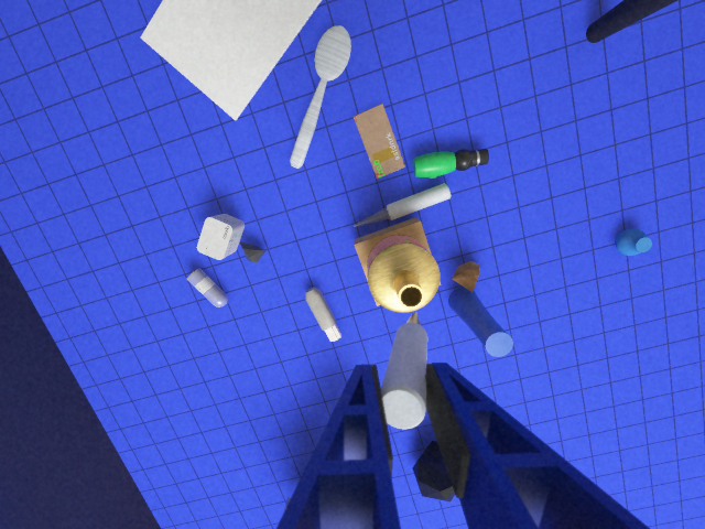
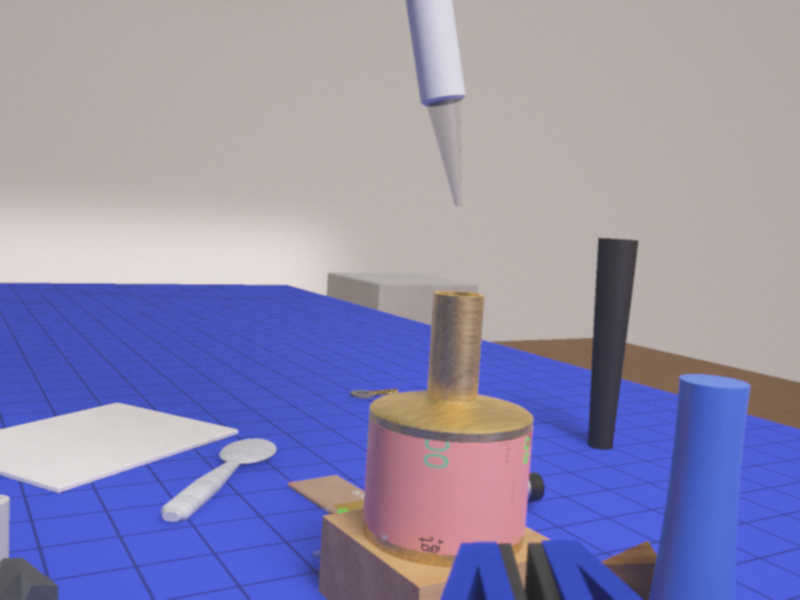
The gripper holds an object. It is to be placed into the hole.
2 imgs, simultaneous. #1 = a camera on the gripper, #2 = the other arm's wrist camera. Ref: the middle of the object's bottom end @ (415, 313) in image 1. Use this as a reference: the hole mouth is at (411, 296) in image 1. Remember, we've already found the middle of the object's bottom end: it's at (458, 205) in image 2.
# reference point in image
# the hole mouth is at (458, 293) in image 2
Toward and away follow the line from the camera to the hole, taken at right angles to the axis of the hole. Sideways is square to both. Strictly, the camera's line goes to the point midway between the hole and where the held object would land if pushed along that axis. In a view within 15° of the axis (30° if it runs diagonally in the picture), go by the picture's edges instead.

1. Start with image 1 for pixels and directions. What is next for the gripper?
Tilt the object's rear end 9.2° right and 8.0° away from the camera, pivoting on its tip. Shift the object 2 mm right and 1 mm away from the camera. Then slide it straight in.
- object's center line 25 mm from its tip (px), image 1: (412, 330)
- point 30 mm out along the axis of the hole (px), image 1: (419, 315)
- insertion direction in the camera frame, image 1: [0.03, -0.25, 0.97]
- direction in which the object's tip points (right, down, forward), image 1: [0.23, -0.18, 0.96]
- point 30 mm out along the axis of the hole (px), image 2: (465, 201)
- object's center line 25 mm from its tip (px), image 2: (447, 128)
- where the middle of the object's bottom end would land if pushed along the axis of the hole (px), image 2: (452, 293)
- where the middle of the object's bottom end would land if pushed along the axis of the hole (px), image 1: (408, 295)
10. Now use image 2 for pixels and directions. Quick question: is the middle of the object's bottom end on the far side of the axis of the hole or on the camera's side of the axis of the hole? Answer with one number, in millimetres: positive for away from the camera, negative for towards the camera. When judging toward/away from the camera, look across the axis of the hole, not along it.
0
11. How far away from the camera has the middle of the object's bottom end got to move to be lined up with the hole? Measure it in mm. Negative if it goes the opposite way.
0
